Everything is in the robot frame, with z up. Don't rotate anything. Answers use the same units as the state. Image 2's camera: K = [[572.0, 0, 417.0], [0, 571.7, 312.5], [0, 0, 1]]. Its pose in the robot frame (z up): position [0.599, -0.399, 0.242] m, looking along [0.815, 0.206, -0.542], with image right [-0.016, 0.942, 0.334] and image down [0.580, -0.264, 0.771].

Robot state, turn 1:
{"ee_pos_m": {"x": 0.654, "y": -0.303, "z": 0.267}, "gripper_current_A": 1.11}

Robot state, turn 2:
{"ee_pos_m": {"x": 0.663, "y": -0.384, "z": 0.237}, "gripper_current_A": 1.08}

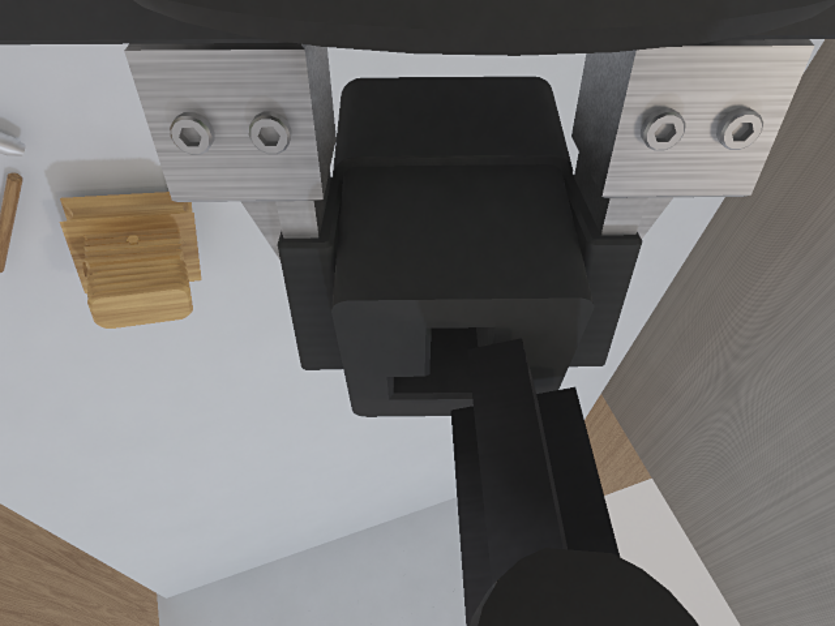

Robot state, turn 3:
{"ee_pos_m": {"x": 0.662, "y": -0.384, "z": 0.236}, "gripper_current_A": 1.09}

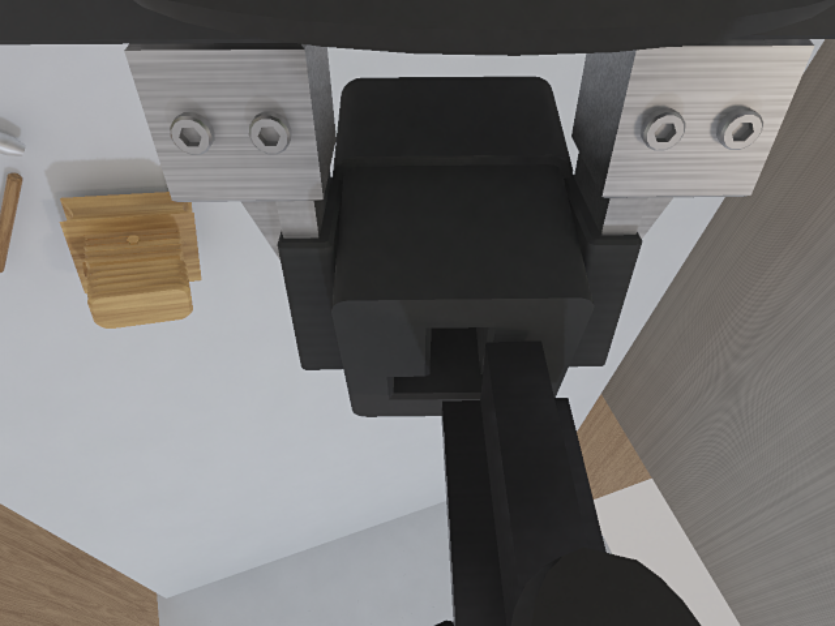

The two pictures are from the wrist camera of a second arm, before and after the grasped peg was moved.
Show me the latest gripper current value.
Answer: 1.09 A
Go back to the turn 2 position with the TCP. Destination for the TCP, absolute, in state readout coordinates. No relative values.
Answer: {"x": 0.663, "y": -0.384, "z": 0.237}
